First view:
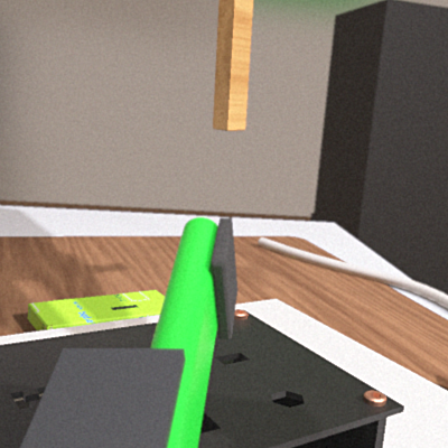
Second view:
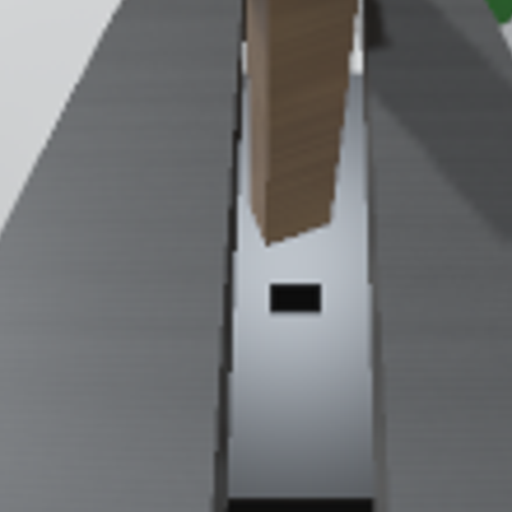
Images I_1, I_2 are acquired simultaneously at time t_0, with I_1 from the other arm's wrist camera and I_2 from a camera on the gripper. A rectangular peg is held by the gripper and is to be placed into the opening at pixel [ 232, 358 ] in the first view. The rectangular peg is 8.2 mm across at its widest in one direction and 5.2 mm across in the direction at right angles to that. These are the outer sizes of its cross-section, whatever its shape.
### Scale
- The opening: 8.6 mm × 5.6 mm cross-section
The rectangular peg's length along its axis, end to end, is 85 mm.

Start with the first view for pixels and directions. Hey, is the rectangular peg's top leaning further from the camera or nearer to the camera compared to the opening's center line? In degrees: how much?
Nearer, 1°

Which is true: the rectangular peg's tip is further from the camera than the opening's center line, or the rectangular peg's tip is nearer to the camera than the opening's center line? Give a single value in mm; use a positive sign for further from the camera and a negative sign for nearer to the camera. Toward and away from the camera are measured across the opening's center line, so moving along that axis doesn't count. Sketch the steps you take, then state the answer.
The first view: tip at (229, 129), opening at (232, 358)
The second view: tip at (290, 217), opening at (295, 298)
Let g be the gap along the axis, d the offset away from the first view's camera, and s the offset to the right in the first view
s ≈ -6.2 mm
In the first view it looks 62.4 mm out along the axis: 0.92 g + 0.4 d + 0.01 s = 62.4
In the second view it looks 9.6 mm out along the axis: 0.33 g - 0.79 d + 0.51 s = 9.6
Solving: g = 63.4 mm, d = 10.3 mm
Answer: 10.3

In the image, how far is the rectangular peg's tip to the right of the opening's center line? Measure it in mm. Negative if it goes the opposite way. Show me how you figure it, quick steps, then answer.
Tip at (229, 129), opening at (232, 358)
Gap along the axis ≈ 63.6 mm
Pushed straight in, it lands at (212, 343)
Its miss has a component of 21.2 px to the left
Scale that way ≈ 3.43 px/mm
Offset = 21.2 / 3.43 = 6.2 mm
Answer: -6.2

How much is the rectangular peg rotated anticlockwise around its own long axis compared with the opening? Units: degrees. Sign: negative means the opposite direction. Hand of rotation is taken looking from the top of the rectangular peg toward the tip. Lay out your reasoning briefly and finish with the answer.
Across its tip, its midline runs from (221, 128) to (236, 130)
Matched to the opening, that would run from (224, 128) to (233, 130)
So it's rolled about 22° anticlockwise
Answer: 22

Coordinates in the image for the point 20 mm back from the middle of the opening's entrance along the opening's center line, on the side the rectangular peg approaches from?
(238, 291)

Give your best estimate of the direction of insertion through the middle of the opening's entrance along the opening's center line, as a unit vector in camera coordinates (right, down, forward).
[-0.10, 0.97, 0.21]

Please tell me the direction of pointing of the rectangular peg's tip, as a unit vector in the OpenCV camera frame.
[-0.08, 0.97, 0.23]

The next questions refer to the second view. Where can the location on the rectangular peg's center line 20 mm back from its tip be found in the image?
(294, 142)

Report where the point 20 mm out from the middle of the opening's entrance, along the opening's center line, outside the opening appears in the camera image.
(295, 255)

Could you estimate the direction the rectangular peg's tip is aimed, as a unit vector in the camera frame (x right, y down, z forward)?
[-0.04, 0.56, 0.83]

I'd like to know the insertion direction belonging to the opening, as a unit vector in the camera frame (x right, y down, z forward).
[-0.02, 0.56, 0.83]

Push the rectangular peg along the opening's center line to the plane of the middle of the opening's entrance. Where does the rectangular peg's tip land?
(292, 368)
